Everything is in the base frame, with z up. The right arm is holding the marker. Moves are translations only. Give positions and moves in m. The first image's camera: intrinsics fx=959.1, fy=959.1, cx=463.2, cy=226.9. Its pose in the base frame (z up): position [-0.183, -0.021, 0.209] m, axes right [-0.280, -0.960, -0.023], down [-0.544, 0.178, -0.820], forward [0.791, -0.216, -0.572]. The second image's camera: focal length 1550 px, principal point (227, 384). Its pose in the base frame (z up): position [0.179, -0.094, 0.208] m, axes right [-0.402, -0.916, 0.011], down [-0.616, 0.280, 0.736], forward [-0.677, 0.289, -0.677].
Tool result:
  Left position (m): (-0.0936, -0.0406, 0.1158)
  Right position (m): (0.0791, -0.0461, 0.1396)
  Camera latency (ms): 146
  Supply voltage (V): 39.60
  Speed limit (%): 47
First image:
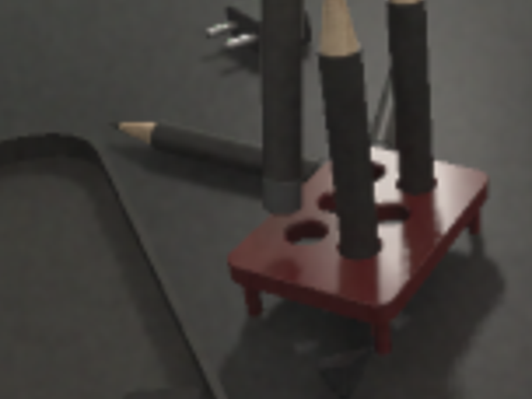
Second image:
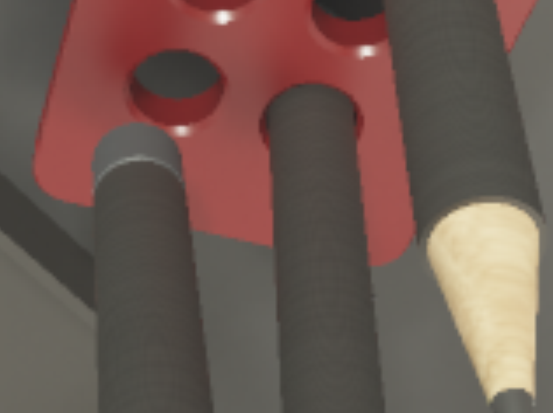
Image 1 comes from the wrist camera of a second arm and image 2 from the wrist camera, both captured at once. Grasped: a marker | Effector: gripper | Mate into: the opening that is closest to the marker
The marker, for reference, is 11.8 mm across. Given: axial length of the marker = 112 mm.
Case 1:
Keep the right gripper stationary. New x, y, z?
(0.0791, -0.0461, 0.1396)
